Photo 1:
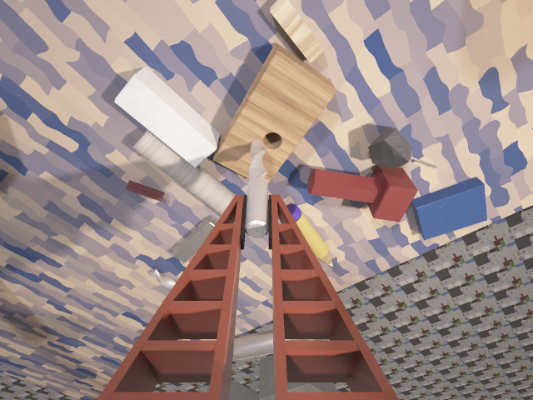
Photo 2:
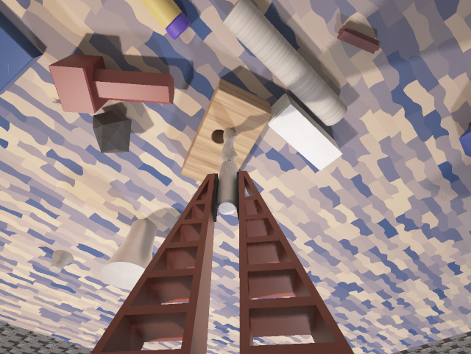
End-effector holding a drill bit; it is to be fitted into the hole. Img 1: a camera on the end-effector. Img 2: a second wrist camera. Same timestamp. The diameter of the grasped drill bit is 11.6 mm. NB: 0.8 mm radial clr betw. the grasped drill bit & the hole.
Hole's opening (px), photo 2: (219,136)
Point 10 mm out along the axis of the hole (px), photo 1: (272,148)

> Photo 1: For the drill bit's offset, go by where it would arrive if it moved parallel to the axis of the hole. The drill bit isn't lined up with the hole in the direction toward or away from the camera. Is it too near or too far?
Too far

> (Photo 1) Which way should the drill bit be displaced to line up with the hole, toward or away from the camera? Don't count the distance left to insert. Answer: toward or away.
toward

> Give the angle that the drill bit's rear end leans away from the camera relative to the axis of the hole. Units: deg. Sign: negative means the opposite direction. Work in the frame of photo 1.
0
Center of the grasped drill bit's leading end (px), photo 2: (230,132)
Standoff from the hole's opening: 0 mm
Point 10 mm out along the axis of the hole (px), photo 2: (218,142)
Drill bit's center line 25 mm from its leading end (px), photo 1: (258,163)

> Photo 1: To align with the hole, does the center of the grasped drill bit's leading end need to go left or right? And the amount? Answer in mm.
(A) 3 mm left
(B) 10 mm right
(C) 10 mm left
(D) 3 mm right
B

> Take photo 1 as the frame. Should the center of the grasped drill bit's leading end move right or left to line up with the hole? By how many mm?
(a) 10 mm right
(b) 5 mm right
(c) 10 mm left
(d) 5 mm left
a
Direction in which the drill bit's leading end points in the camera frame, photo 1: [-0.01, -0.60, 0.80]
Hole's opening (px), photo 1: (272,141)
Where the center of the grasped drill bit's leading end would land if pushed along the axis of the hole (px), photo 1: (258,145)
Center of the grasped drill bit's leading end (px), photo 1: (258,145)
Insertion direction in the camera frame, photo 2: [0.01, -0.60, 0.80]
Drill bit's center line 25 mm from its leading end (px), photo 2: (229,148)
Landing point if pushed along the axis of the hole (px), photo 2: (230,132)

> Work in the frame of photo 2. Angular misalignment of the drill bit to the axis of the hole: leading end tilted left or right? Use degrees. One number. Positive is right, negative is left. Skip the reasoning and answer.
0
